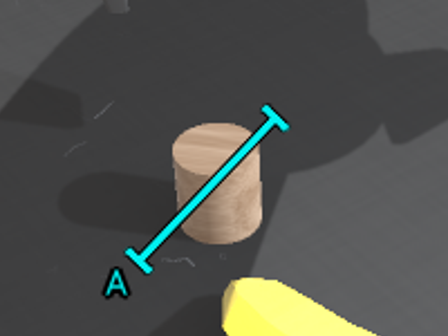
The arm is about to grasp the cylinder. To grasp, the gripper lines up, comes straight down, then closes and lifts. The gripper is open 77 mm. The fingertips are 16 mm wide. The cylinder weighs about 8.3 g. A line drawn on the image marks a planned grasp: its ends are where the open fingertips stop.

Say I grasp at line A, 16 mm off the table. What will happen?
It's held firmly, and lifts cleanly.
